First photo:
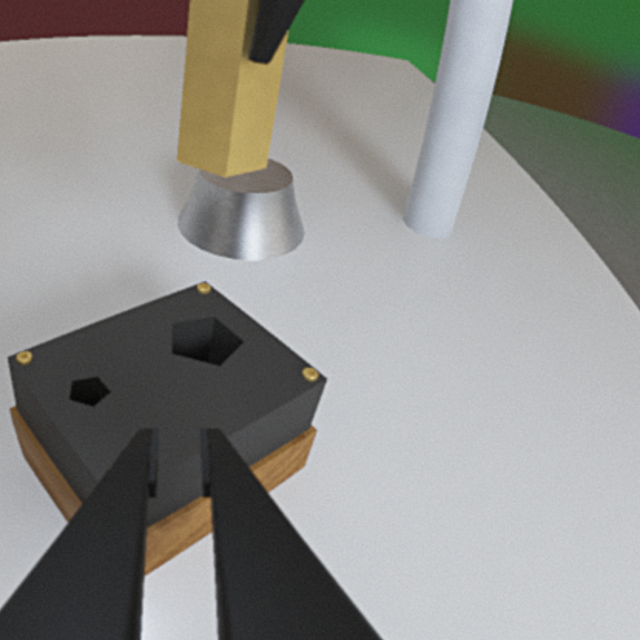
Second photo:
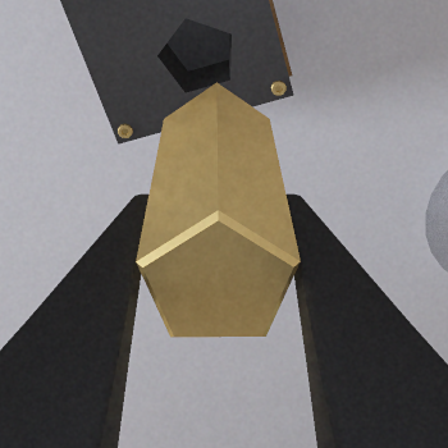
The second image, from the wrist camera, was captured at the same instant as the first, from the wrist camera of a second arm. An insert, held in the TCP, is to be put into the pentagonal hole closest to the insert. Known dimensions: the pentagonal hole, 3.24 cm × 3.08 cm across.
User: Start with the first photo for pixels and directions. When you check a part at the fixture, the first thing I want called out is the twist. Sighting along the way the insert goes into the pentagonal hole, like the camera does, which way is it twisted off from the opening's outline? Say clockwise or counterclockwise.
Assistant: clockwise

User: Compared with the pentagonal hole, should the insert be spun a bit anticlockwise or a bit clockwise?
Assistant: anticlockwise

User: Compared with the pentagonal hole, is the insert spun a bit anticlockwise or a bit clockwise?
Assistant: clockwise

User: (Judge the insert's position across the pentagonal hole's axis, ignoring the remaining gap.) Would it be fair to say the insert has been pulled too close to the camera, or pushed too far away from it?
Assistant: pushed

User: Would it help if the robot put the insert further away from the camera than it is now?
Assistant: No

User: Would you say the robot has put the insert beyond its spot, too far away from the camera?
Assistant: Yes

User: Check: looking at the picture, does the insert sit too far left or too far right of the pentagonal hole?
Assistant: Too far left

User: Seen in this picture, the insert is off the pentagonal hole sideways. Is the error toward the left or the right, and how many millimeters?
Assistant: Toward the left, 3.0 mm

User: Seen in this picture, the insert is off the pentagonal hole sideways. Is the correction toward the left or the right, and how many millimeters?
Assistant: Toward the right, 3.0 mm
